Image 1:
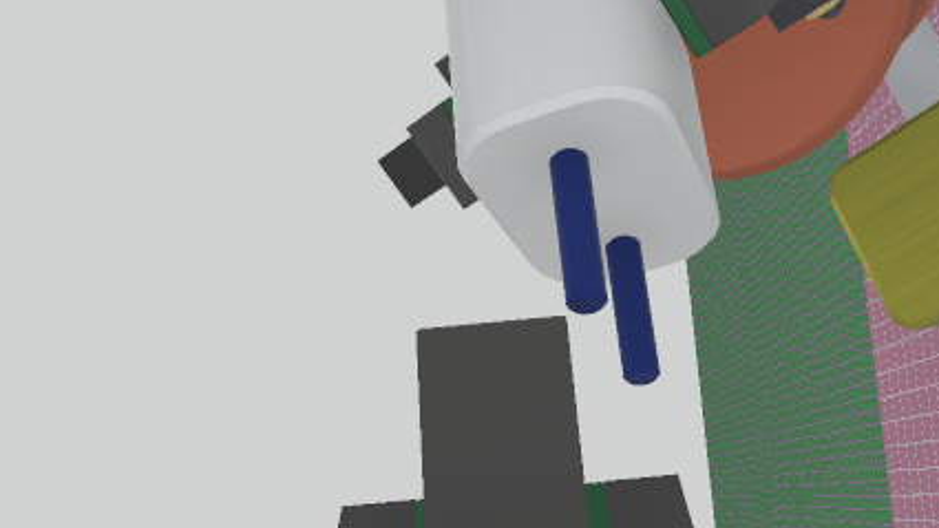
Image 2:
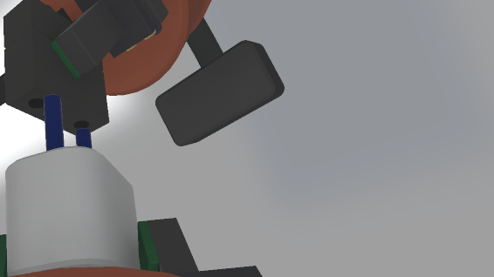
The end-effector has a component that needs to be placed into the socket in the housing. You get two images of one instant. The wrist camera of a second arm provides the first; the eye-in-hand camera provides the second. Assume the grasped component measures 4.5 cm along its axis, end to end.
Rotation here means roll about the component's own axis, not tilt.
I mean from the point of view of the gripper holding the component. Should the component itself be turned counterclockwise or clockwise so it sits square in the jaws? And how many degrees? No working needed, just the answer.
clockwise, 21.4 degrees

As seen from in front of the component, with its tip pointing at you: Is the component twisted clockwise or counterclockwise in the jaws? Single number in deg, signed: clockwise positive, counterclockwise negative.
21.4

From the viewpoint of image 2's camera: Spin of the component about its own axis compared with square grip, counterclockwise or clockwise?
counterclockwise

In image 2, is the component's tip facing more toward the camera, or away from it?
away

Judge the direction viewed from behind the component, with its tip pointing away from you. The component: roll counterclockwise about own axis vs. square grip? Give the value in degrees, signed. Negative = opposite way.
21.4
